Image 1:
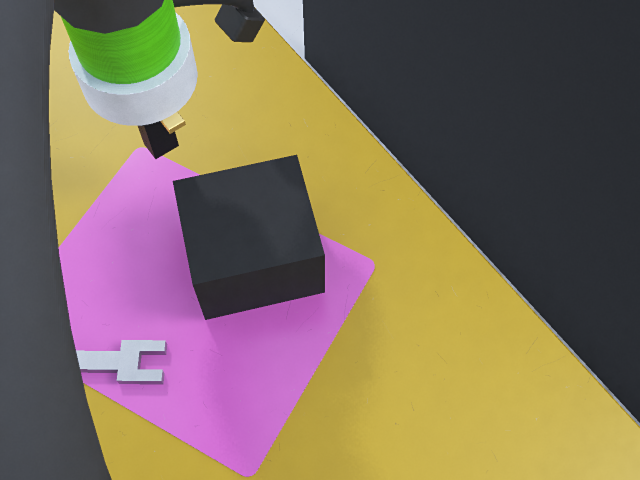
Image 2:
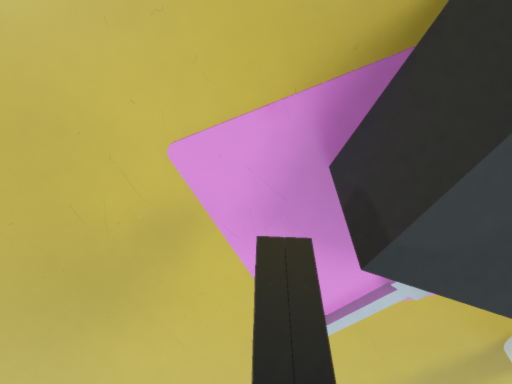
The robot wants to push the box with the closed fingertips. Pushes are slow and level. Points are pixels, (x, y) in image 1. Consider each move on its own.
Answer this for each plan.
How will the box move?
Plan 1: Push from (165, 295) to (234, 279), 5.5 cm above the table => It slides, and turns counterclockwise by about 25° (seen from above).
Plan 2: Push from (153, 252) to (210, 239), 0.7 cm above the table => It slides, and turns clockwise by about 10° (seen from above).
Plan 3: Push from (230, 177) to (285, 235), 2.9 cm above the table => It slides, and turns clockwise by about 30° (seen from above).
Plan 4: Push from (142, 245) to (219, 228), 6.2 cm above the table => It slides along with almost no turn.
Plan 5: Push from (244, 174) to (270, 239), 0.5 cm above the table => It slides, and turns clockwise by about 15° (seen from above).
